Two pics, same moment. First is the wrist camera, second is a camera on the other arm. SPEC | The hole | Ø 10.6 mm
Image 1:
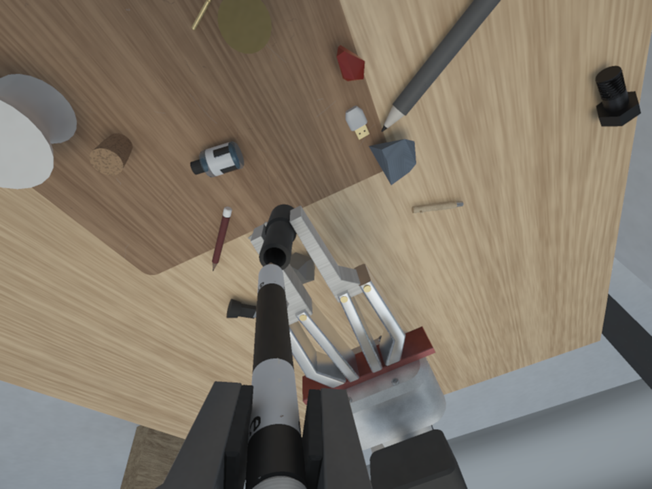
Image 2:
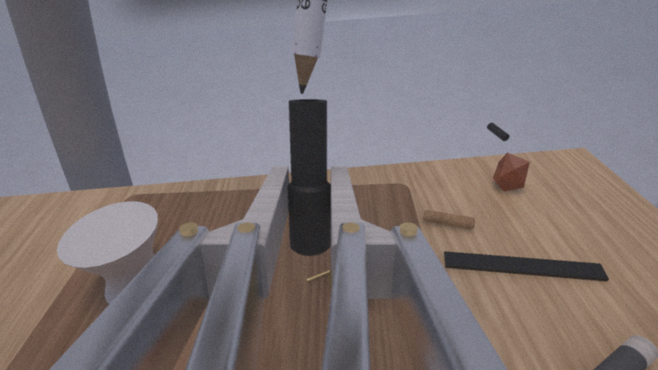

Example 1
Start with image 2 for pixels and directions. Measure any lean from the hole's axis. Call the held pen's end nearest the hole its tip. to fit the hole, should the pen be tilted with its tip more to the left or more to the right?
right
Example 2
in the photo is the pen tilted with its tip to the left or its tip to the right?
left
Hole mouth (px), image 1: (274, 257)
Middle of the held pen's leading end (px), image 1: (270, 263)
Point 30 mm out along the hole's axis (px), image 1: (266, 291)
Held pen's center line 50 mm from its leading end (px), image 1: (272, 324)
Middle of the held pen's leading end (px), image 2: (301, 93)
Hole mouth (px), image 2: (307, 100)
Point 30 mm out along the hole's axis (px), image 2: (306, 12)
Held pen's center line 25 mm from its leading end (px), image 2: (310, 20)
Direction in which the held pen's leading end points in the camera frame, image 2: [-0.14, 0.94, 0.31]
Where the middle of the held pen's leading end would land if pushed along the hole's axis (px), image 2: (301, 100)
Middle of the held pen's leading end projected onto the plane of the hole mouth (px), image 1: (271, 261)
